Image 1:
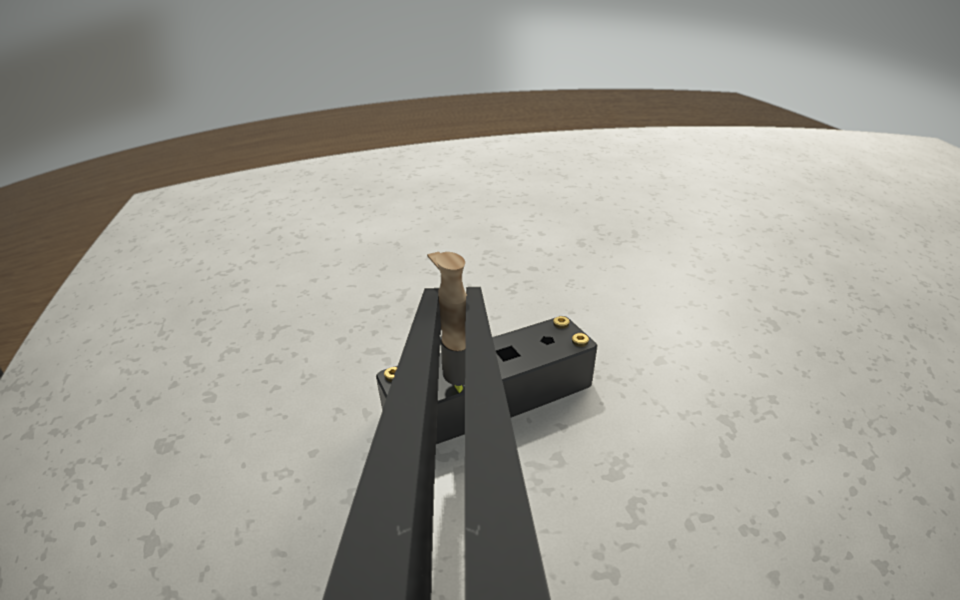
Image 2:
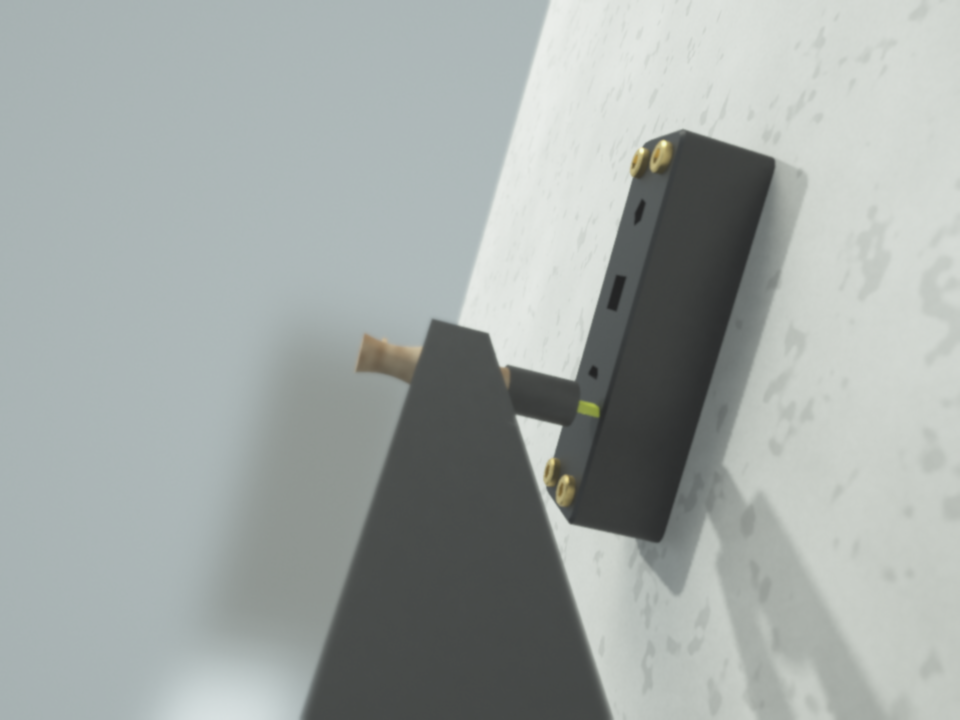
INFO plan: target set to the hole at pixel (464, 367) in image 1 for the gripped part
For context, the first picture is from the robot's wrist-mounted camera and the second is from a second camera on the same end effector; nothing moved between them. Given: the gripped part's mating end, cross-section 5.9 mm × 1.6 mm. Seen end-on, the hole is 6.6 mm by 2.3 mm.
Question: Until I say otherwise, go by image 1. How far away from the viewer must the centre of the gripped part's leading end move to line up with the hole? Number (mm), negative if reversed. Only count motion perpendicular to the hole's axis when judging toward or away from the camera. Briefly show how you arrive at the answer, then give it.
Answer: Image 1: tip at [457, 386], hole at [464, 367]
Image 2: tip at [595, 410], hole at [593, 372]
Let g be the gap along the axis, d the offset away from image 1's camera, and s the offset to the right in image 1
s ≈ -2.6 mm
In image 1 it looks -6.1 mm out along the axis: 0.77 g + 0.64 d + 0.01 s = -6.1
In image 2 it looks -2.1 mm out along the axis: 0.95 g + 0.27 d - 0.14 s = -2.1
Solving: g = 0.2 mm, d = -9.7 mm
Answer: 9.7

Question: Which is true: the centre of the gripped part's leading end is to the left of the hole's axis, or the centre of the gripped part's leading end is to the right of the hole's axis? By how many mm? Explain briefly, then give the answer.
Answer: Tip at [457, 386], hole at [464, 367]
Gap along the axis ≈ 0.1 mm
Pushed straight in, it lands at [457, 387]
Its miss has a component of 8.1 px to the left
Scale that way ≈ 3.09 px/mm
Offset = 8.1 / 3.09 = 2.6 mm
Answer: 2.6 mm left
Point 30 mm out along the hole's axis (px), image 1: [461, 289]
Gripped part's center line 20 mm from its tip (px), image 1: [454, 335]
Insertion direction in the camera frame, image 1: [0.02, 0.85, 0.53]
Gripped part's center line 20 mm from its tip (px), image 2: [493, 385]
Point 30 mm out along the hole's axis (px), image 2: [446, 334]
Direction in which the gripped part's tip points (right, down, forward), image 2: [0.96, 0.24, 0.18]
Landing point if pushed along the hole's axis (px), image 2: [596, 410]
